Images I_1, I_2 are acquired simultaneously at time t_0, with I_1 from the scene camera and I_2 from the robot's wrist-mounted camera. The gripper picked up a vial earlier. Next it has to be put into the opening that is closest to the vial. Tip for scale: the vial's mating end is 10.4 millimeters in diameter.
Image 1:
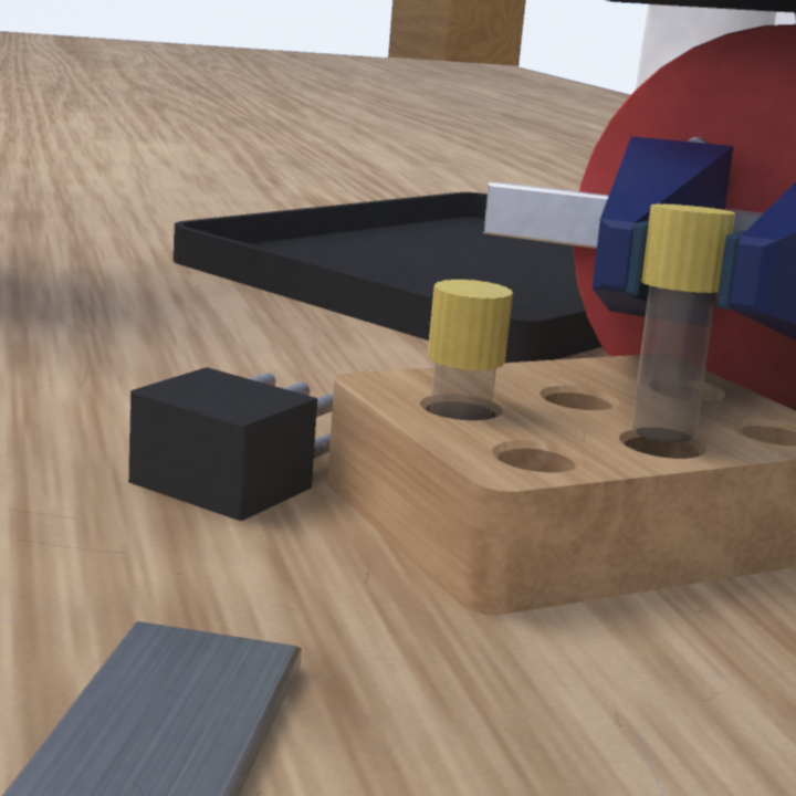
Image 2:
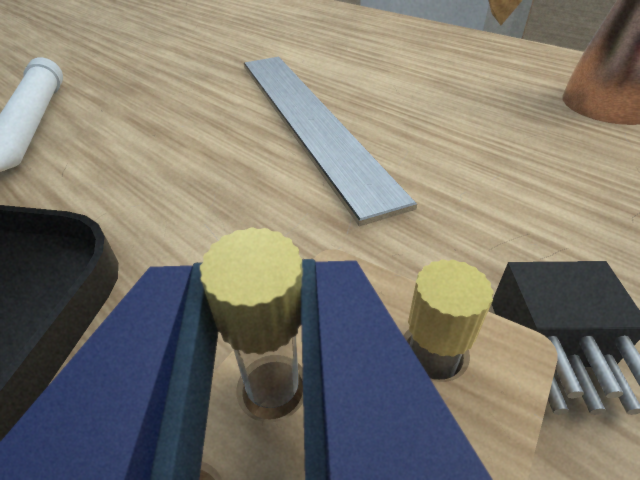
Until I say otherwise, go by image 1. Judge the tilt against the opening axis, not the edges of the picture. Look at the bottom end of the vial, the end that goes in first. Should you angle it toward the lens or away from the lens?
away
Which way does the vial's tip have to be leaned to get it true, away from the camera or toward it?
Away
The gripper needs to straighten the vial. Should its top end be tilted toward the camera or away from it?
toward
